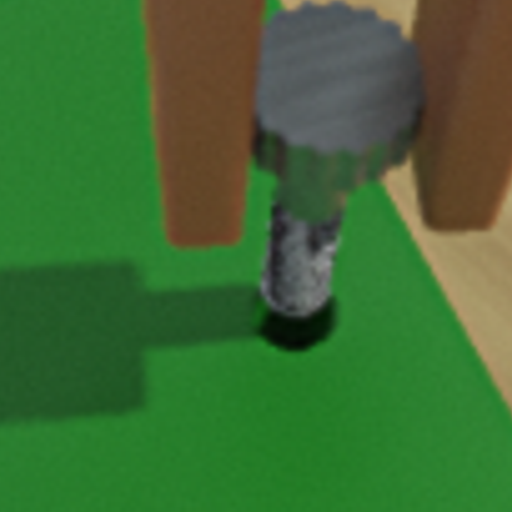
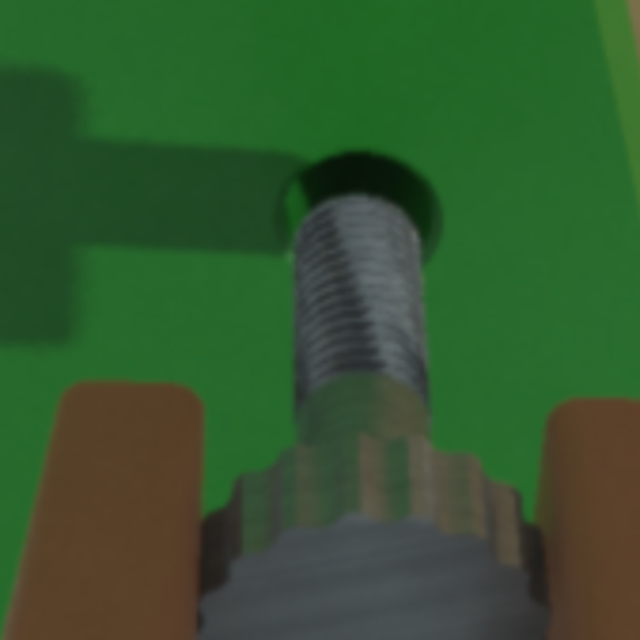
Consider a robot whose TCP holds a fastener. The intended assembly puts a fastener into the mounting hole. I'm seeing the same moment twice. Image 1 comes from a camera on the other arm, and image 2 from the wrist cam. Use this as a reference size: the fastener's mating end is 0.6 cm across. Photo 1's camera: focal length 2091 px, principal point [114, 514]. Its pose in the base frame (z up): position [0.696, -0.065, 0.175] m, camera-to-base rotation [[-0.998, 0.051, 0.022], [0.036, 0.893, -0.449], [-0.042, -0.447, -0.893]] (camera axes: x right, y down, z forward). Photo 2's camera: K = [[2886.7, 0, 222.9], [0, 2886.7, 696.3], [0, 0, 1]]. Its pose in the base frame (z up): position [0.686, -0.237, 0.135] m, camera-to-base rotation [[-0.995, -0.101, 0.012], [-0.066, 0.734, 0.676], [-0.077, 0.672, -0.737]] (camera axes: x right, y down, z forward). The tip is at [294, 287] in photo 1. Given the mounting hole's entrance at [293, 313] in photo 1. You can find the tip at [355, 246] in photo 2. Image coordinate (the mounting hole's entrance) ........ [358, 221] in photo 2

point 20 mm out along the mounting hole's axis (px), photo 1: [302, 178]
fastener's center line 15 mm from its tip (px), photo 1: [312, 184]
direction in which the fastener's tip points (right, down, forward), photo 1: [-0.02, 0.45, 0.89]
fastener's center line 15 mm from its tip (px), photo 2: [363, 443]
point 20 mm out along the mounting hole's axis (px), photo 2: [337, 481]
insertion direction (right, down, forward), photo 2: [0.08, -0.67, 0.74]
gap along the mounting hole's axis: 3.1 mm
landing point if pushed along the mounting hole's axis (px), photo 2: [358, 209]
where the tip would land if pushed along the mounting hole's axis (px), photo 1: [292, 307]

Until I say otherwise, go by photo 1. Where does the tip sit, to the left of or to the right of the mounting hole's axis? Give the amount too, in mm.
left, 0.1 mm

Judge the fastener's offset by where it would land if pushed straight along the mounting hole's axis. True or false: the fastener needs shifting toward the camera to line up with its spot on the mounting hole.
True

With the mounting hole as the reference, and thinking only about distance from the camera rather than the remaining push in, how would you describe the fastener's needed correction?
Closer to the camera

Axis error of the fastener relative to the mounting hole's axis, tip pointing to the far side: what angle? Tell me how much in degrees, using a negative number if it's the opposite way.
-1

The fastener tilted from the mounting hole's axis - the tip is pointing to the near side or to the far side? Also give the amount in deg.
near side, 1°

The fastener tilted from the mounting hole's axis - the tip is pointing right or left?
left

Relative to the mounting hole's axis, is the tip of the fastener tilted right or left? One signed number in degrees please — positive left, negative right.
4
